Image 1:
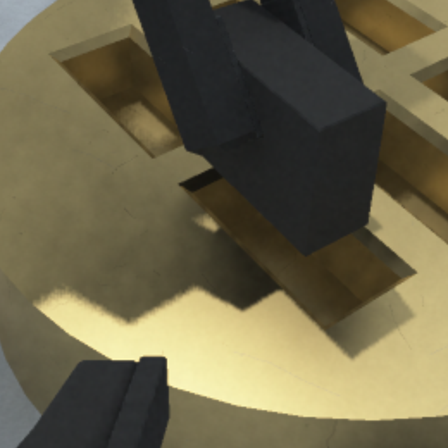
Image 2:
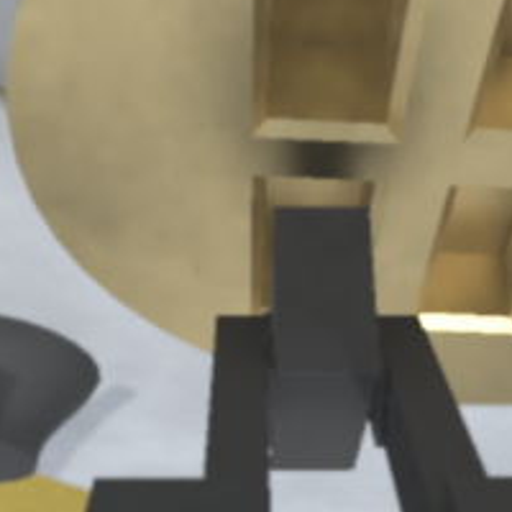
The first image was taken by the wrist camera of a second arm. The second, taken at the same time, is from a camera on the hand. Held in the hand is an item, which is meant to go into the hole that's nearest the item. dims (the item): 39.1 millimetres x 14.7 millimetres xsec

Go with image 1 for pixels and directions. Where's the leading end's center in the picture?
(272, 181)
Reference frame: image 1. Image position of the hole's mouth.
(292, 226)
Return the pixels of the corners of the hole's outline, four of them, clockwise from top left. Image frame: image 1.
(191, 185), (265, 150), (402, 271), (325, 318)
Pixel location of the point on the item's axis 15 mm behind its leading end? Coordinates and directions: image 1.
(277, 118)
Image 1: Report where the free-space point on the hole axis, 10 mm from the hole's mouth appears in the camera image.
(293, 187)
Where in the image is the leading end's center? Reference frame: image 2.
(314, 271)
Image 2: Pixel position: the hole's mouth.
(312, 258)
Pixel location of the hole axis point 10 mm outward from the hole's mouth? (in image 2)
(311, 307)
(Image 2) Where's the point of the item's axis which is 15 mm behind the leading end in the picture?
(316, 350)
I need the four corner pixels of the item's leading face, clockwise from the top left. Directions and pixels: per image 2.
(273, 204), (369, 205), (347, 325), (268, 325)
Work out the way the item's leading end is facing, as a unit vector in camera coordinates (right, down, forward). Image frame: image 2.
[-0.01, -0.87, 0.49]
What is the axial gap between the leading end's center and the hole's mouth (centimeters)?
0.68
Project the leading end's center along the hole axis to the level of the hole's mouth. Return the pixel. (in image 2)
(314, 238)
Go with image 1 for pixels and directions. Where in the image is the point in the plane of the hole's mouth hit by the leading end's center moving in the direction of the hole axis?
(272, 207)
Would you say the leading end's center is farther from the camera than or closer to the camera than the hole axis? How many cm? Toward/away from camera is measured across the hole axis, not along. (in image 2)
0.66 cm closer
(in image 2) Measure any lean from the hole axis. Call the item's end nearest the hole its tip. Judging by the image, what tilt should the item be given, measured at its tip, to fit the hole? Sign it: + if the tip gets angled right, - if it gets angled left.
3°
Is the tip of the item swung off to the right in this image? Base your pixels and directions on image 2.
No.
